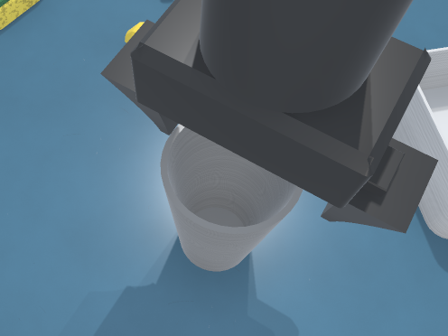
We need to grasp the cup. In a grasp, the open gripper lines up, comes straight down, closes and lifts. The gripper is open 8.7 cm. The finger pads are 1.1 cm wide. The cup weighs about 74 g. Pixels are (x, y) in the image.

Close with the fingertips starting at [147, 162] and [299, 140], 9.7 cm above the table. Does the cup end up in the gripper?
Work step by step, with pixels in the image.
Way in: clear.
The fingers overlap it by 1.4 cm from their tips.
Width at the pads: 7.1 cm
Once gripped, the pads press on it about 10° from head-on.
Weight: about 74 g
Center of mass: [222, 209], 1.7 cm horizontally from the middle of where it's gripped
The pads can hold that.
Answer: Yes.
